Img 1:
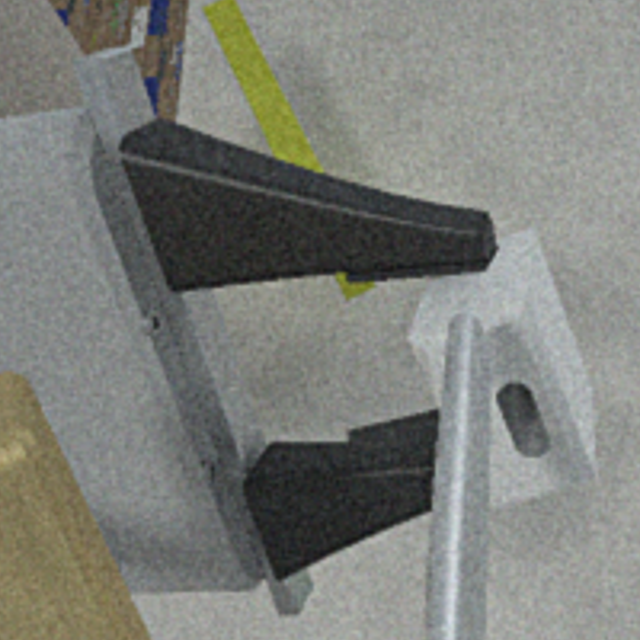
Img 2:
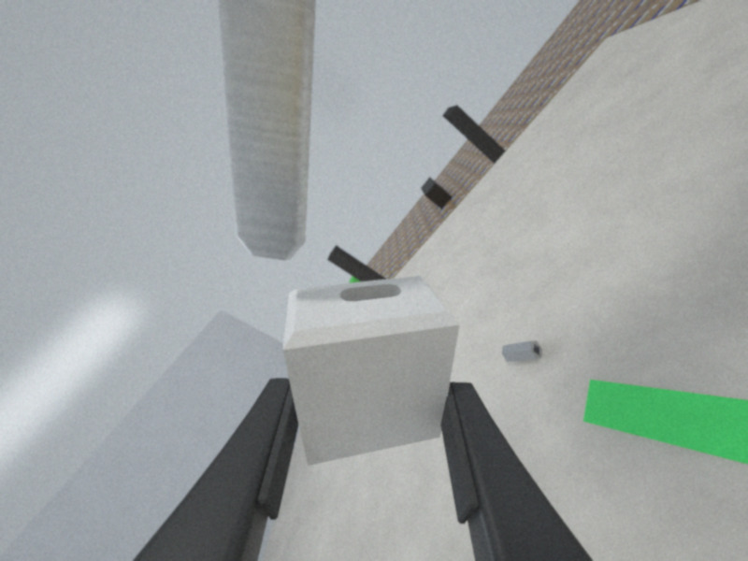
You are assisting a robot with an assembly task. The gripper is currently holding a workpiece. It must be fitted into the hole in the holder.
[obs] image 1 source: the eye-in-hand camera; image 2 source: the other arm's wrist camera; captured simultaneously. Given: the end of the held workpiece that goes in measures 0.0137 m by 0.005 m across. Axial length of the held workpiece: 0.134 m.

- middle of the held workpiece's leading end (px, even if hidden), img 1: [471, 339]
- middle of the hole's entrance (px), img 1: [523, 421]
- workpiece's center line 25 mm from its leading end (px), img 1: [466, 437]
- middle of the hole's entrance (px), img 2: [370, 292]
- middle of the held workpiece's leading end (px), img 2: [271, 255]
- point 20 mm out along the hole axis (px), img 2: [369, 210]
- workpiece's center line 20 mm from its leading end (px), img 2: [269, 151]
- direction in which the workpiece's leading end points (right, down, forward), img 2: [-0.15, 0.88, 0.46]
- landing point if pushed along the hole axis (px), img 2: [280, 303]
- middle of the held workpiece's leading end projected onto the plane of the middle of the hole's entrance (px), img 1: [477, 311]

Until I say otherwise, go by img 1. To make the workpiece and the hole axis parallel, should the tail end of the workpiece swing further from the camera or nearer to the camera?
nearer

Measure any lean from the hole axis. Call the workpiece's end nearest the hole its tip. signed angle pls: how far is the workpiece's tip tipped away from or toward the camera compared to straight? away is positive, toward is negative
-9°

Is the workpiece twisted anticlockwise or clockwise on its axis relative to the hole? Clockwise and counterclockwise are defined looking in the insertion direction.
clockwise

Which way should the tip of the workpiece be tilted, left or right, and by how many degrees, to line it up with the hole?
Right, 4 degrees

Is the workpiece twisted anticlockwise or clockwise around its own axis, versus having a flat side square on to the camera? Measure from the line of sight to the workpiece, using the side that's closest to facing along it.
anticlockwise

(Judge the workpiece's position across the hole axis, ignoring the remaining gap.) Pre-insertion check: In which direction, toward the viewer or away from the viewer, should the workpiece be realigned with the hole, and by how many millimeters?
Away from the viewer, 18.4 mm
